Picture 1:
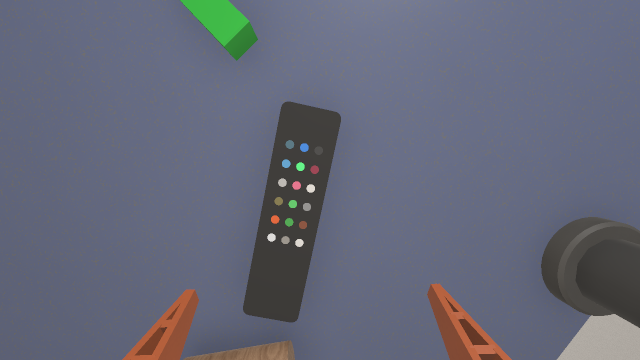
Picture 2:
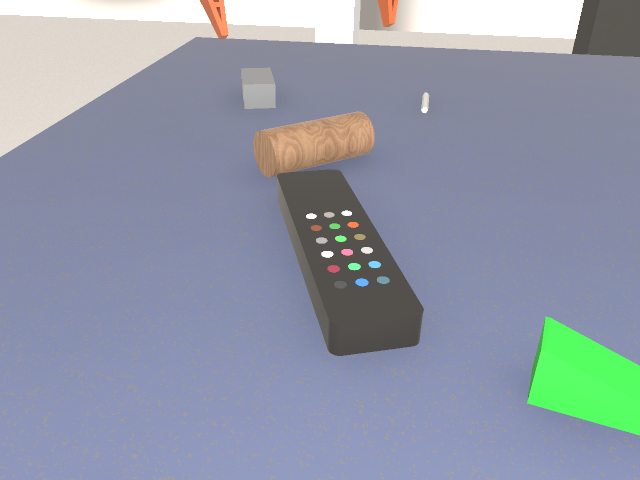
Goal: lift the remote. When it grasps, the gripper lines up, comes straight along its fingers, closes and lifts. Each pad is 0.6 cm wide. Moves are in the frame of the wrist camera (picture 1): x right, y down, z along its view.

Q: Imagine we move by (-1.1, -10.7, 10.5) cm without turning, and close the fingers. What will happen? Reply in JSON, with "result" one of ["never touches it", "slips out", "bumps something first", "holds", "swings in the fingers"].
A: {"result": "never touches it"}
